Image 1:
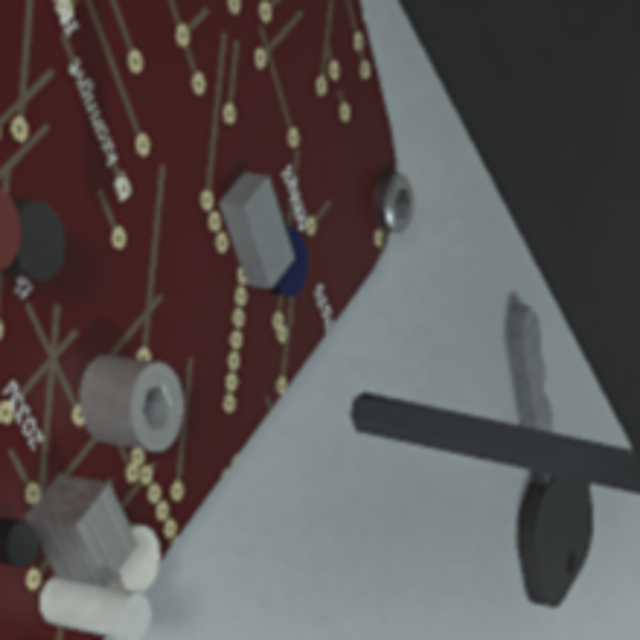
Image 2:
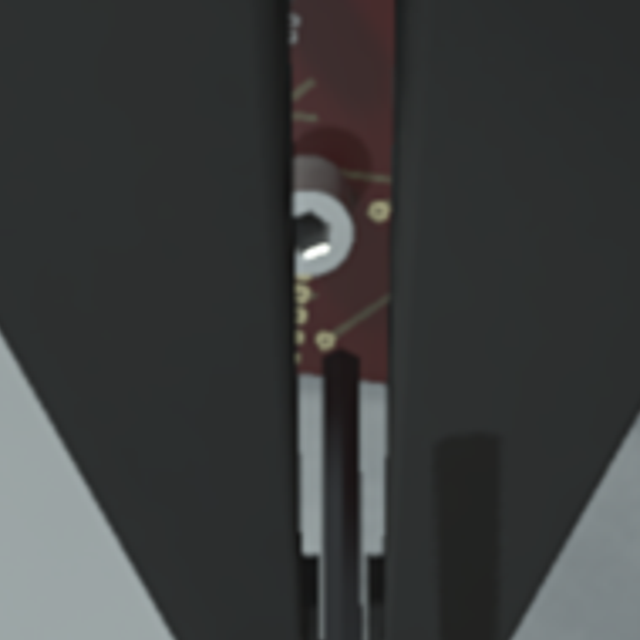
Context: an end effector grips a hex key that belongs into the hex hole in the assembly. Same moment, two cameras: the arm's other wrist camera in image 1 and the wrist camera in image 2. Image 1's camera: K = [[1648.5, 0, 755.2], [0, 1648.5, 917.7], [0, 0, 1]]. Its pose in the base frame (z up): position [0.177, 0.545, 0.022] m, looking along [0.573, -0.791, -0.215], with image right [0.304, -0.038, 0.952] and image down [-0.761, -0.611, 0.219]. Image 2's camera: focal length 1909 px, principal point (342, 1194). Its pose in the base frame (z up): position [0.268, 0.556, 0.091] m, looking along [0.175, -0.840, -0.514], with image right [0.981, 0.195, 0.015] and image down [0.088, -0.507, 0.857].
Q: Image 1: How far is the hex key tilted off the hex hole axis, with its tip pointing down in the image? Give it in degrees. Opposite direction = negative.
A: -2
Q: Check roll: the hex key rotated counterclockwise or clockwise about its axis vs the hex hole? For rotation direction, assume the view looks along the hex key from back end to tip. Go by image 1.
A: Counterclockwise
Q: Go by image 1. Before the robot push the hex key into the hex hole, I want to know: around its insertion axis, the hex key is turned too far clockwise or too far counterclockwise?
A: Too far counterclockwise
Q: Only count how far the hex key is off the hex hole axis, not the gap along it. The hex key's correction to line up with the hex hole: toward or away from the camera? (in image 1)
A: Toward
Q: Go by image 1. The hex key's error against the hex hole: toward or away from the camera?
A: Away
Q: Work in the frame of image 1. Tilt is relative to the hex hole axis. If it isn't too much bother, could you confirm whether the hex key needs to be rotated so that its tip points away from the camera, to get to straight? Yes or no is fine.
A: Yes
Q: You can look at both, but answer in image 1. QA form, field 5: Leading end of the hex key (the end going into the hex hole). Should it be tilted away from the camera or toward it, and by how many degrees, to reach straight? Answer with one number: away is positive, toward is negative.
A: 2°
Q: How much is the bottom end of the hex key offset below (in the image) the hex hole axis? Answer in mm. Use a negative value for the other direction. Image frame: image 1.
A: -3
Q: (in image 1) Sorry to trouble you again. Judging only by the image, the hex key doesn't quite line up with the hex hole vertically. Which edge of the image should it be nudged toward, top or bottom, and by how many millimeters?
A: Bottom, 3 mm
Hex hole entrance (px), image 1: (157, 407)
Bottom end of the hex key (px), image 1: (358, 411)
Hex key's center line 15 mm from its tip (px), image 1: (506, 443)
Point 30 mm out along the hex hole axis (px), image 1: (441, 457)
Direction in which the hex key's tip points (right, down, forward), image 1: [-0.95, -0.25, 0.17]
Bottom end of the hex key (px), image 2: (340, 364)
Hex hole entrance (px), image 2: (307, 234)
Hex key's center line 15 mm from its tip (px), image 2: (341, 487)
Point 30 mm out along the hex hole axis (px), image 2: (309, 445)
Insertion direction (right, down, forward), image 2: [-0.01, -0.86, 0.51]
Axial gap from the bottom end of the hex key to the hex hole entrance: 21 mm
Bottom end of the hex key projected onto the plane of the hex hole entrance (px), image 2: (337, 223)
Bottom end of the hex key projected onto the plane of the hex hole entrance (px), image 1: (165, 378)
